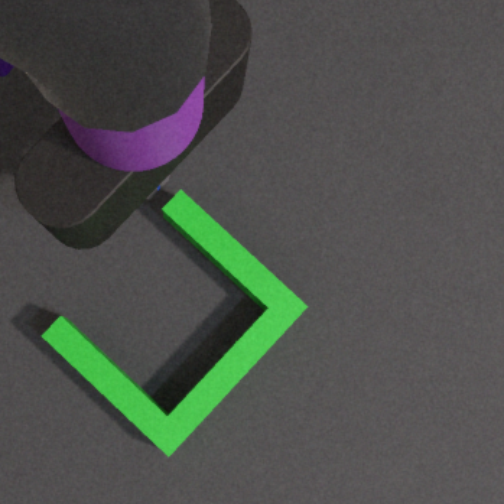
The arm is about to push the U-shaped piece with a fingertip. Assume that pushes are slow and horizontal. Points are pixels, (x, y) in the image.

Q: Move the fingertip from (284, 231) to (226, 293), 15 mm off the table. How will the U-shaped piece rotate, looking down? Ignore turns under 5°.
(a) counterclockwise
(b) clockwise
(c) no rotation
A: c
